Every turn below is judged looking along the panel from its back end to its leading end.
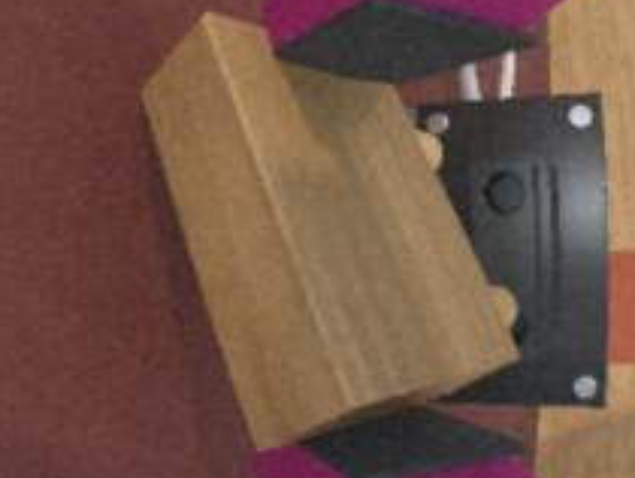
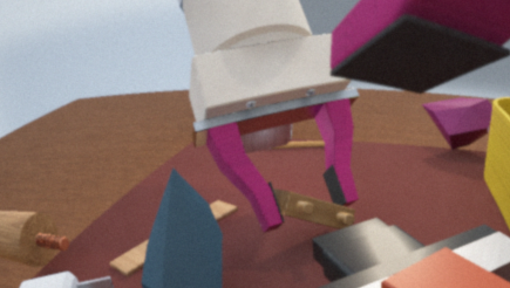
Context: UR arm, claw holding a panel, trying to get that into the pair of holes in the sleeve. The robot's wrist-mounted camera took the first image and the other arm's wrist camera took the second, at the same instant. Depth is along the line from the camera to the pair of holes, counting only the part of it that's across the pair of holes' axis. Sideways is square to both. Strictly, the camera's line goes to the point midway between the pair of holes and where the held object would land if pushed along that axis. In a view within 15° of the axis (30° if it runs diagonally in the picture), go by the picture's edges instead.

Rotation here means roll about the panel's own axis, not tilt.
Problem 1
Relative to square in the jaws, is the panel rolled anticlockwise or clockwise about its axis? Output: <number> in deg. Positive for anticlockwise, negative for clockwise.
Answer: +30
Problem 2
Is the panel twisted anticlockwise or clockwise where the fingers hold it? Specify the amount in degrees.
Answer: anticlockwise, 30°
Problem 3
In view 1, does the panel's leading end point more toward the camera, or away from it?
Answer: away
